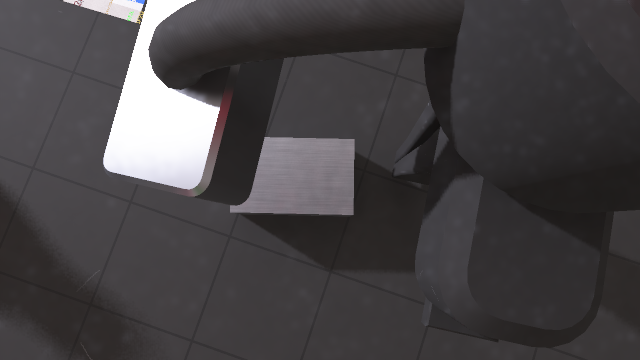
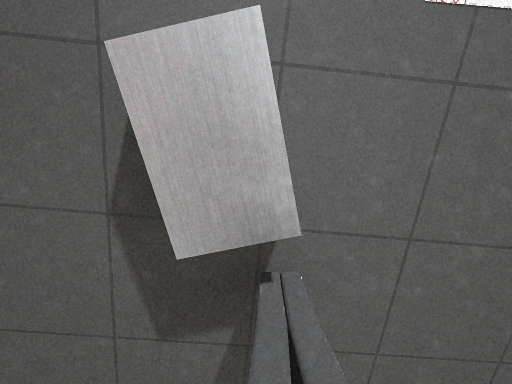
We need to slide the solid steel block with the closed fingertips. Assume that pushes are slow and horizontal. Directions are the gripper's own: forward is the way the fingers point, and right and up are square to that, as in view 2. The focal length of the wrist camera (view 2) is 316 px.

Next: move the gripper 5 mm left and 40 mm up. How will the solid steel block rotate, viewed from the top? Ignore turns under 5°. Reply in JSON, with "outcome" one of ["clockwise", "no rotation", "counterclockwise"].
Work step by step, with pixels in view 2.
The push goes from [279, 295] to [265, 195].
In view 2, it goes mostly up.
The center of mass is at [217, 139].
The push's line passes right of the center of mass.
Pushing up, right of the center of mass, turns it counterclockwise.
Answer: {"outcome": "counterclockwise"}
